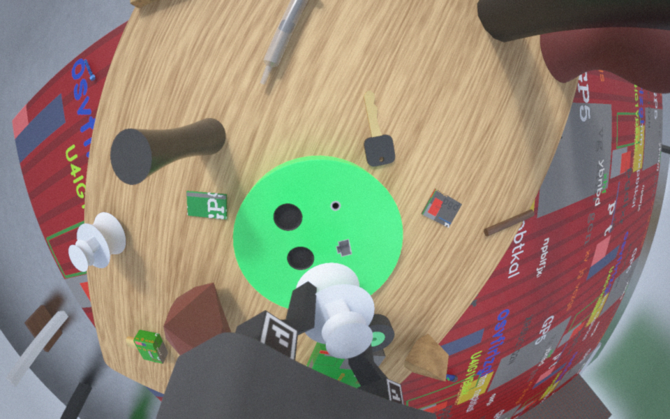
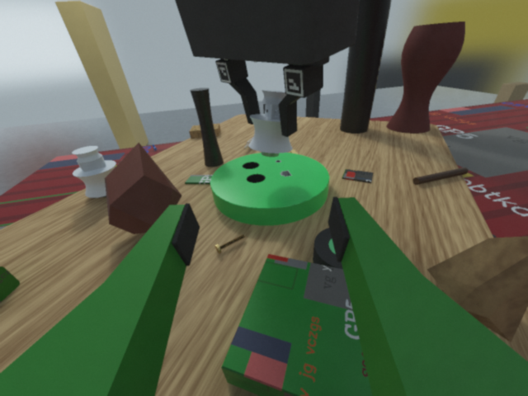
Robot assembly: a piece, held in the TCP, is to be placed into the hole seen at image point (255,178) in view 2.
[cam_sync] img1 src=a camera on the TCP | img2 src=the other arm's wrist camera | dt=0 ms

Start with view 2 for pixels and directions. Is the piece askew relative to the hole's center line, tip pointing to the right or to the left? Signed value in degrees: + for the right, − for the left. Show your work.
Tip at (270, 154)
50 mm back along its center line: (274, 96)
If it were straight, that would be at (267, 97)
The difference has a component of 7.8 px to the right
At about 1.19 px/mm, that's 7.8 / 1.19 = 6.6 mm
Its back end leans asin(6.6 / 50) = 8° that way, so its tip points to the left
Answer: -8
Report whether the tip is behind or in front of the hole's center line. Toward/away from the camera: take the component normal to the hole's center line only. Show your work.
View 2: tip at (270, 154), hole at (255, 178)
View 1: tip at (325, 286), hole at (300, 258)
Let g be the gap along the axis, d the offset away from view 2's camera, and s the offset to the right in view 2
s ≈ 15.7 mm
In view 2 it looks 21.5 mm out along the axis: 0.88 g + 0.47 d - 0.02 s = 21.5
In view 1 it looks 18.4 mm out along the axis: 0.5 g - 0.86 d - 0.08 s = 18.4
Solving: g = 28.2 mm, d = -6.4 mm
Answer: in front
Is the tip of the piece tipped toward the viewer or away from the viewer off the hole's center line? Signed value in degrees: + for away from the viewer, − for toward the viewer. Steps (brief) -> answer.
If it were straight, the piece would be seen about 68° from end-on
It's seen about 74° from end-on
Its back end leans 74 - 68 = 6° away from the viewer, so its tip points toward the viewer
Answer: -6
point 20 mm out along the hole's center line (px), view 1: (300, 273)
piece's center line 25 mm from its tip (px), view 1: (334, 308)
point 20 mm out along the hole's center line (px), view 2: (254, 160)
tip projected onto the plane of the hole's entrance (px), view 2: (271, 180)
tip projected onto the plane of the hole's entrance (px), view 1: (322, 264)
